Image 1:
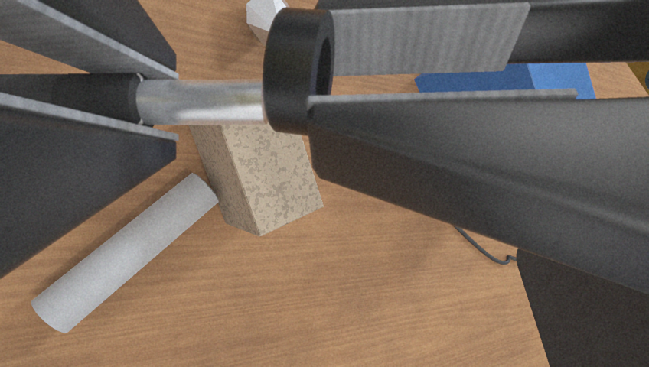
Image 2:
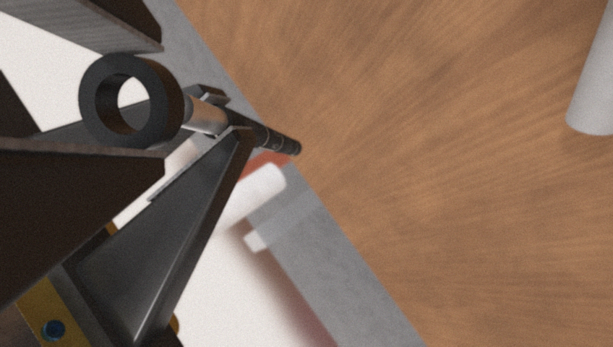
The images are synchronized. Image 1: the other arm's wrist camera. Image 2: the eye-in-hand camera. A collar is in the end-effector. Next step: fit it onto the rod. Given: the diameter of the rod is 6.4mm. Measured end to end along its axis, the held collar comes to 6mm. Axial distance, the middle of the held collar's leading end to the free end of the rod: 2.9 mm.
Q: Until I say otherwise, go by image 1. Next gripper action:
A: Tilt the collar's tail end 6 degrees toward the top of the picture and 9 degrees further from the camera, pivoting on its leading end. Shift the collar 0.0040 m toward the bottom of the picture and 0.0028 m further from the camera. Then guide it straight on.
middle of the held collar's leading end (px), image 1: (281, 72)
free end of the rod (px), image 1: (265, 102)
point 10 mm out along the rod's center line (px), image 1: (335, 101)
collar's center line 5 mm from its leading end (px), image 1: (318, 76)
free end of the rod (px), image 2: (177, 108)
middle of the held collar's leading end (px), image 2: (143, 104)
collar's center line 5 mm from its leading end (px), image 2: (125, 104)
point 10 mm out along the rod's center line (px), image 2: (144, 97)
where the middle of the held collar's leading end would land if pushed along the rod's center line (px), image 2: (152, 107)
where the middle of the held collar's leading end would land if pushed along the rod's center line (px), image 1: (260, 72)
